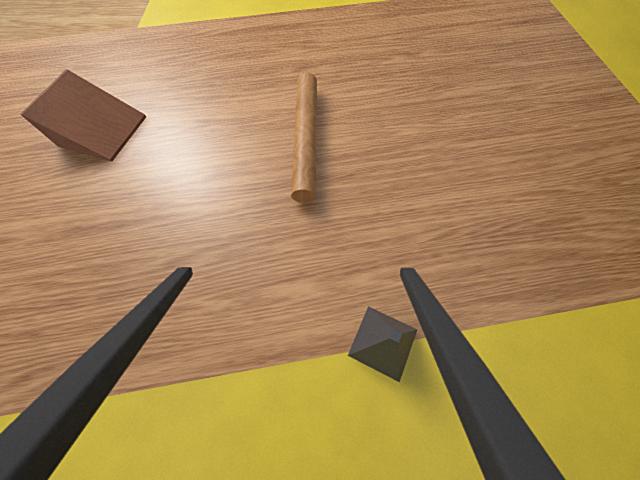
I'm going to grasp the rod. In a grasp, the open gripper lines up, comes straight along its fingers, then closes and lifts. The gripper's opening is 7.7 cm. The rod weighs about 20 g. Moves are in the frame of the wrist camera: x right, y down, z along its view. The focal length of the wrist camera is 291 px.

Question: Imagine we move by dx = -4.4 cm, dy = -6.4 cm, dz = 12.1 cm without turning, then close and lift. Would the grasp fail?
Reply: Yes

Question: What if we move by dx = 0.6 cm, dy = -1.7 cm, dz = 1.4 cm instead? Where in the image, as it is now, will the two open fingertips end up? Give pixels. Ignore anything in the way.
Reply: (222, 227) and (405, 228)

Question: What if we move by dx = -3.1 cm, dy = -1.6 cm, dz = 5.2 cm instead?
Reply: (177, 231) and (318, 231)

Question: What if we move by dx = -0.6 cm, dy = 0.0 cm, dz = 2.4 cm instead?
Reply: (203, 265) and (373, 265)

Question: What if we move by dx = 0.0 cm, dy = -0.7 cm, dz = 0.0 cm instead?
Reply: (192, 251) and (400, 251)
